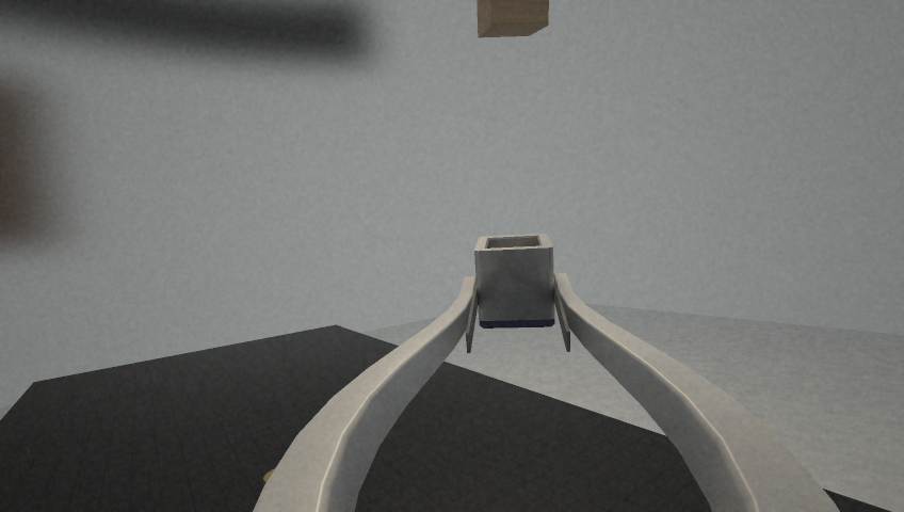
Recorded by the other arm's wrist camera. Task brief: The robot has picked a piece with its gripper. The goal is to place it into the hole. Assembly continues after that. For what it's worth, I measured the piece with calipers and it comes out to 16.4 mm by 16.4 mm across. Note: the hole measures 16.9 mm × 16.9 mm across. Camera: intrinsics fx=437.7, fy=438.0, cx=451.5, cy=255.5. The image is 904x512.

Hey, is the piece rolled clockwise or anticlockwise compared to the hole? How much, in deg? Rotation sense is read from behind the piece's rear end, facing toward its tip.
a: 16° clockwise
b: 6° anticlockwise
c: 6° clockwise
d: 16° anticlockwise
d
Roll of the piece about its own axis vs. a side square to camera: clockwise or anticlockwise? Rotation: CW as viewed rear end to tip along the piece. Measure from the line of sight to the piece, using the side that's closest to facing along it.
Anticlockwise
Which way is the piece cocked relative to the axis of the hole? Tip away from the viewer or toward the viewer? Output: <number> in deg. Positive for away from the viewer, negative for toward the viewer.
5
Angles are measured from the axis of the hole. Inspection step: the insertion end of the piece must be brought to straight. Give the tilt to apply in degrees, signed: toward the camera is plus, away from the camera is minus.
5°
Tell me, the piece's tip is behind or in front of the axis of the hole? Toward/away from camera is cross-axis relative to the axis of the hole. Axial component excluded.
In front
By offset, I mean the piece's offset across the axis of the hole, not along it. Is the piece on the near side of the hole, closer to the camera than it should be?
Yes
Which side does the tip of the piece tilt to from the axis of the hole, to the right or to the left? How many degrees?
2° left
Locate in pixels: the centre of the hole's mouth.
(512,241)
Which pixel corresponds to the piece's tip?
(511,31)
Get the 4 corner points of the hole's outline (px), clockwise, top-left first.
(488,238), (536,235), (540,245), (486,248)
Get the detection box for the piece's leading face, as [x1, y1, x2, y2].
[478, 25, 548, 37]
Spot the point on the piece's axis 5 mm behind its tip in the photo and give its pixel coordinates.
(511,12)
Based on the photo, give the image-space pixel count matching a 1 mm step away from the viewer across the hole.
0.6
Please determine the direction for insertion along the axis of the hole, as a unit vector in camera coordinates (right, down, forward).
[0.07, 0.97, 0.22]
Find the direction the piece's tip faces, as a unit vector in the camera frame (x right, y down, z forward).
[0.05, 0.95, 0.30]
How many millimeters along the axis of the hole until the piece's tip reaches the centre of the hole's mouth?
63.6 mm
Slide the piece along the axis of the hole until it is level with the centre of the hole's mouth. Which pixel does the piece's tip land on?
(520,244)
